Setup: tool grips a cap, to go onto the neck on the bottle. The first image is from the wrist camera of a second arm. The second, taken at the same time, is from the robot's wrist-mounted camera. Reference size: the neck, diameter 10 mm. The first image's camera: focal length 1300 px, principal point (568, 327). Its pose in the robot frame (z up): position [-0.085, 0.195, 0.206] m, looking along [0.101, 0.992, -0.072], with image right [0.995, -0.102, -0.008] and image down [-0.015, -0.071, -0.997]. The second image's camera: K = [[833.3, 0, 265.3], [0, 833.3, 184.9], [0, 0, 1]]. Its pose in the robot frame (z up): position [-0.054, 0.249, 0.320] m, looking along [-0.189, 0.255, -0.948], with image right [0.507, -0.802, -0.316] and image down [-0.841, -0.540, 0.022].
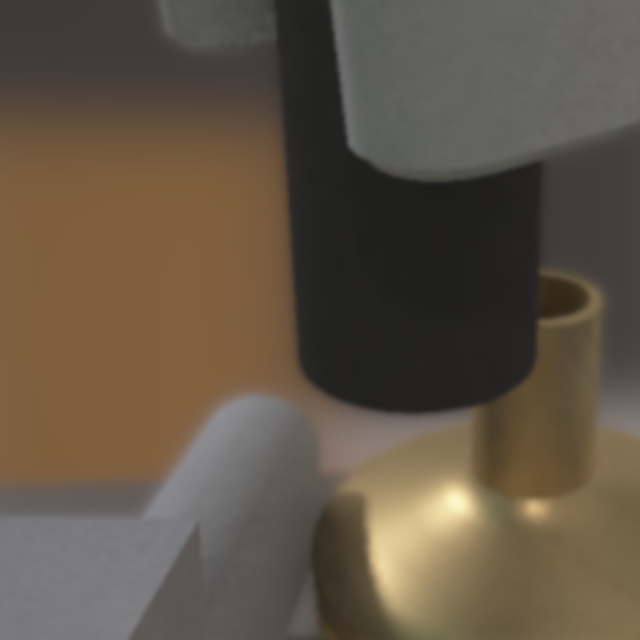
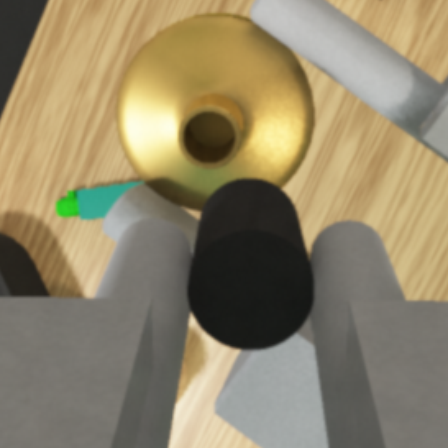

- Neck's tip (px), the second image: (209, 137)
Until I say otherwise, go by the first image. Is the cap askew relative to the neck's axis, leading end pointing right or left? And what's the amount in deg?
Left, 0.4°
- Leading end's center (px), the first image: (418, 356)
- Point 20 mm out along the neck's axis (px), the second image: (201, 163)
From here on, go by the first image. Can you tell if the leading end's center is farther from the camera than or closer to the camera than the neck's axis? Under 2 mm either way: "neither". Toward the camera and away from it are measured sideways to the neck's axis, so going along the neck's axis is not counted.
Closer
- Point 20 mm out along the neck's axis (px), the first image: (542, 32)
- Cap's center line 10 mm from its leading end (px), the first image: (416, 215)
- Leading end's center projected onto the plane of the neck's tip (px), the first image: (418, 376)
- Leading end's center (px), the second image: (249, 226)
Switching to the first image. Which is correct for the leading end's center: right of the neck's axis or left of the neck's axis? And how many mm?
Left, 8 mm
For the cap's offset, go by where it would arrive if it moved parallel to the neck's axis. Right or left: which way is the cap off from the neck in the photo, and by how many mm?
Left, 8 mm
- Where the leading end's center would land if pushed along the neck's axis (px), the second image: (249, 223)
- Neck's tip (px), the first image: (536, 296)
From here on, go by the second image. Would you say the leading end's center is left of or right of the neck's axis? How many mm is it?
Right, 6 mm
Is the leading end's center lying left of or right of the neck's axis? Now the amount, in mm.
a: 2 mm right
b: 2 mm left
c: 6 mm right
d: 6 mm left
c
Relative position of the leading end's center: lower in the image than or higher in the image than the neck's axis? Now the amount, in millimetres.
Lower, 14 mm
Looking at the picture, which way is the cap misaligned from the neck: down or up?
Down
